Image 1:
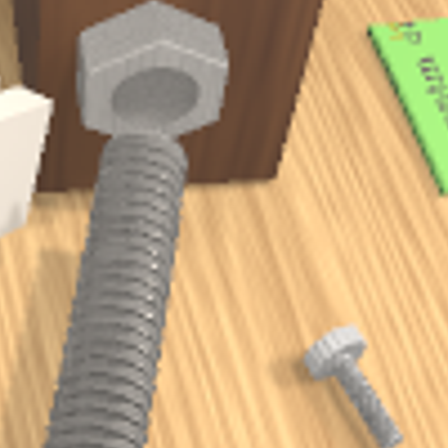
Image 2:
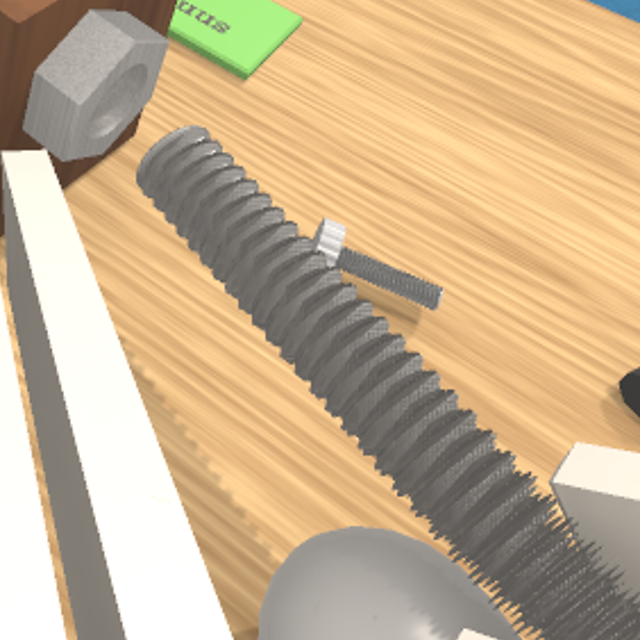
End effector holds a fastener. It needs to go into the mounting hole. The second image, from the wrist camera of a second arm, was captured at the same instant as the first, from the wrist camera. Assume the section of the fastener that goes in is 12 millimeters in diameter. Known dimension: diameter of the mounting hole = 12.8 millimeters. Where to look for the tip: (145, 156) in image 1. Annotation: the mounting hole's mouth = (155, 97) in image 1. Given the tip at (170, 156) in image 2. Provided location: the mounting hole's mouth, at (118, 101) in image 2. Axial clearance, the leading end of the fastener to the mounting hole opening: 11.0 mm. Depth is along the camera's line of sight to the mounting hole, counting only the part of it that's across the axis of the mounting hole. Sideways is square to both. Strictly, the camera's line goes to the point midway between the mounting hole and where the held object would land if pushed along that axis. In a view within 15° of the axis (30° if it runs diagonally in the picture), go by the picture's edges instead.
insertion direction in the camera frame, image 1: [-0.03, -0.83, 0.56]

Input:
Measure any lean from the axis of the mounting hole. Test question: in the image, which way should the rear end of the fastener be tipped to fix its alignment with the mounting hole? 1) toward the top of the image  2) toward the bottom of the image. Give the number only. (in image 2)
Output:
1

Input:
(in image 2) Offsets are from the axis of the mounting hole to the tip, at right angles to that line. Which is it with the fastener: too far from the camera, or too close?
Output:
Too close to the camera, 2.8 mm.

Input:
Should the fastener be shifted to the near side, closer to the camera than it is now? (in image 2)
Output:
No
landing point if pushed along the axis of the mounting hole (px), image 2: (105, 107)
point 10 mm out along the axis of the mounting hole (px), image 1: (166, 152)
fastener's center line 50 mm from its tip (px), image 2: (491, 515)
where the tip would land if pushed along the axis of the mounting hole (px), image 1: (133, 95)

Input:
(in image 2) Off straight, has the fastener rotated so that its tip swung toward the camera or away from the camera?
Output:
Away from the camera

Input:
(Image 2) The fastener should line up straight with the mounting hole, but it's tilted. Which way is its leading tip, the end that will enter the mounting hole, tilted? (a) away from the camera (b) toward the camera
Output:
a
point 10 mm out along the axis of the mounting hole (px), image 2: (176, 144)
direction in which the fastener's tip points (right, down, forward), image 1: [0.23, -0.81, 0.54]

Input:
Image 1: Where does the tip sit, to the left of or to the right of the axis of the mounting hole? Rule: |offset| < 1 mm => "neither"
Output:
left

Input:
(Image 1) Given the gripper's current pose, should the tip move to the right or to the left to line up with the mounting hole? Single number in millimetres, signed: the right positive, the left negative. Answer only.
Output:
2.9

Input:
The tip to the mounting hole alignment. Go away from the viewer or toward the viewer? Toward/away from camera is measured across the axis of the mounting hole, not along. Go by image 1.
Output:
away
